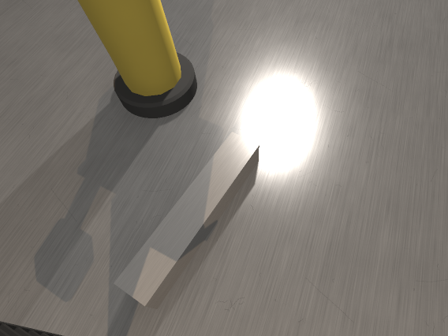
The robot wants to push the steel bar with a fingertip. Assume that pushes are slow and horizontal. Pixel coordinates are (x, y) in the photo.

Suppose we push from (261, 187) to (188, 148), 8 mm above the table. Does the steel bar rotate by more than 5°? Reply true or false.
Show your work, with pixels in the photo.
In the photo, it goes mostly left.
The center of mass is at (197, 212).
The push's line passes above the center of mass.
Pushing left, above the center of mass, turns it counterclockwise.
Answer: true
